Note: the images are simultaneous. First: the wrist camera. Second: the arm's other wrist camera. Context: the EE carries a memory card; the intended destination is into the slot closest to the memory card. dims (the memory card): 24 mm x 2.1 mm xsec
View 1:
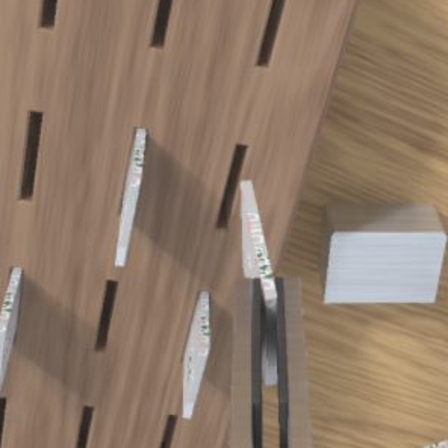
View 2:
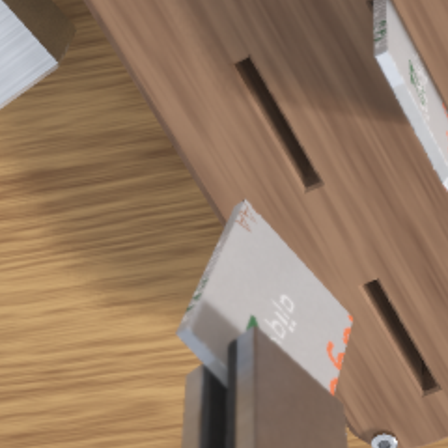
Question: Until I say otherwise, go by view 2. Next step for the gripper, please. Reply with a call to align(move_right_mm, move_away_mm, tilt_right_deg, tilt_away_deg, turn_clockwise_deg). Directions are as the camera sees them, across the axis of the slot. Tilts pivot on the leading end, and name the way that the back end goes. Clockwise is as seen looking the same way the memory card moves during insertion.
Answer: align(-4.8, -8.1, 8, 0, 14)
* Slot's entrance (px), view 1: (231, 189)
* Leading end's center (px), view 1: (246, 224)
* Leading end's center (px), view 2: (294, 262)
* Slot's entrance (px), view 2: (277, 125)
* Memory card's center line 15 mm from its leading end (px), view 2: (274, 321)
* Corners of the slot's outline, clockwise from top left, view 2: (233, 65), (249, 58), (320, 183), (305, 189)
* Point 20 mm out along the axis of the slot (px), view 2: (269, 188)
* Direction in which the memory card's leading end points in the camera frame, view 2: [0.20, -0.41, 0.89]
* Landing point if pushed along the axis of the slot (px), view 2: (302, 173)
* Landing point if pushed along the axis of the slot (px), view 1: (241, 156)
